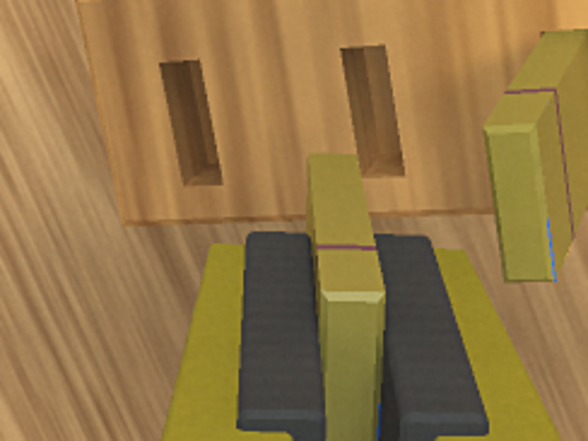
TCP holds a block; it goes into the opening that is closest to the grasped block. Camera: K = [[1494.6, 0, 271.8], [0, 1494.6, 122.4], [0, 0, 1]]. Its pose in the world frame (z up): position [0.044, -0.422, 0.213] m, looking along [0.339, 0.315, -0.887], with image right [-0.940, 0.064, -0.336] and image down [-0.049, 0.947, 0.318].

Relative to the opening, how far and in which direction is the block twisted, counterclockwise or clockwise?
It's twisted 11° clockwise.

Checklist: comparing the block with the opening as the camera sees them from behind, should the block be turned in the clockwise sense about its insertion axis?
No

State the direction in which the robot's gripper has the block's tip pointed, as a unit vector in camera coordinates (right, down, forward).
[0.00, -0.25, 0.97]

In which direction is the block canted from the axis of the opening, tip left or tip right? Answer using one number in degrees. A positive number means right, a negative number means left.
-20

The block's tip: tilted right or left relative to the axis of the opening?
left

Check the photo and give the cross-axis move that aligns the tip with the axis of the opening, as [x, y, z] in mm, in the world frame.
[1.7, -4.8, 0.0]

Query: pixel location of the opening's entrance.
(373, 112)

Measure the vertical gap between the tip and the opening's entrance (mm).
24 mm

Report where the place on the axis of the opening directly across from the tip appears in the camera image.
(311, 182)

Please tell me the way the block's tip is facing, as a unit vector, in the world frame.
[0.34, 0.07, -0.94]

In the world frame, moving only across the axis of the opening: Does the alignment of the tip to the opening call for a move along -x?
no

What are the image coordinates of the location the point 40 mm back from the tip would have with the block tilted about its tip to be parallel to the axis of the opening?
(187, 401)

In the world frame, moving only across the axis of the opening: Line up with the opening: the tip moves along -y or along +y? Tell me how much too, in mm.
-y, 5 mm

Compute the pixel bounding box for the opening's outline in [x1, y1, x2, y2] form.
[339, 44, 405, 178]

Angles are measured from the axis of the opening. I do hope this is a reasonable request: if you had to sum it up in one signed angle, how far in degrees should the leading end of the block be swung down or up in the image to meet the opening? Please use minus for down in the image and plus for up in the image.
+5°

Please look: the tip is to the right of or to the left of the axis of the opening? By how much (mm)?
right, 2 mm

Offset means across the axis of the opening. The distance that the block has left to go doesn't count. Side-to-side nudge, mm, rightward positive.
-2 mm

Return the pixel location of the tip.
(329, 224)

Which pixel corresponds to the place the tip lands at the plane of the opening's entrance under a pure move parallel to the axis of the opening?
(388, 150)

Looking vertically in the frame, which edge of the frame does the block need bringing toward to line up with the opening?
The top edge
